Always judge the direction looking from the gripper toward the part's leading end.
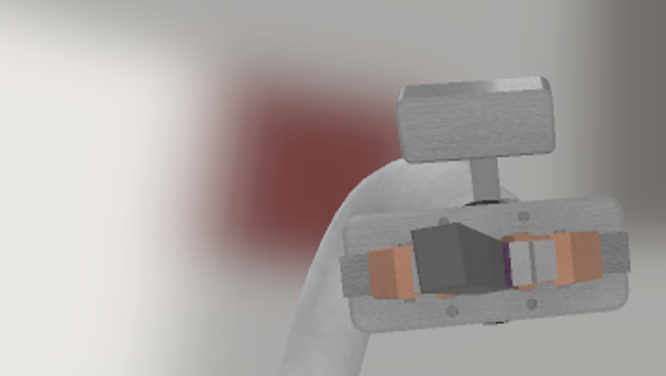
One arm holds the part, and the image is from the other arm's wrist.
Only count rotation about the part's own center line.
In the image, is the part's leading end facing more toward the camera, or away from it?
toward
